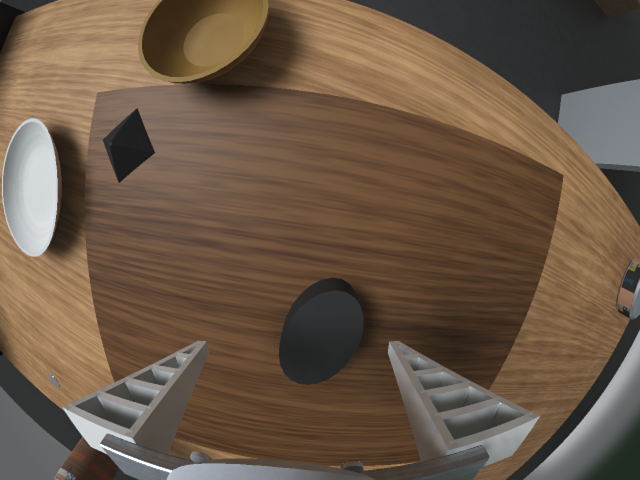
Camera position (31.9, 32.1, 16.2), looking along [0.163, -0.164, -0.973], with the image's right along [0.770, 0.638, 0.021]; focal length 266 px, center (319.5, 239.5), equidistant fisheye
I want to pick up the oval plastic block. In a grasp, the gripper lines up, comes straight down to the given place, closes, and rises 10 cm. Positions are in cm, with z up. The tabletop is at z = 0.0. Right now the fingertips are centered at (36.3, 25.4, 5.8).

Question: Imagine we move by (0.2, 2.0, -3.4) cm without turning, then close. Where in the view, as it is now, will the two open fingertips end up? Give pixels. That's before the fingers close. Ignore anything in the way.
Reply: (245, 295) and (398, 292)

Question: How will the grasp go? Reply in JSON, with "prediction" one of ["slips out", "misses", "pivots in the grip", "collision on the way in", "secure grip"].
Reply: {"prediction": "misses"}

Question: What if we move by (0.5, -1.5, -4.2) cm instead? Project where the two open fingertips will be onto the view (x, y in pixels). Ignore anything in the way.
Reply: (225, 327) and (361, 327)

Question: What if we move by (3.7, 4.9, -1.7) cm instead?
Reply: (327, 309) and (478, 298)

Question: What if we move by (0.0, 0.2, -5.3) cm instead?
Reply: (236, 300) and (370, 298)

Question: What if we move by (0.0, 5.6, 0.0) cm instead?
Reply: (270, 267) and (468, 261)

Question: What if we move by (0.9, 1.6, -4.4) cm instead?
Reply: (256, 299) and (398, 296)

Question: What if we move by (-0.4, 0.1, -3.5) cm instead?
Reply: (223, 309) and (371, 308)

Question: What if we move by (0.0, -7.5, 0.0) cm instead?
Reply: (162, 406) and (295, 422)
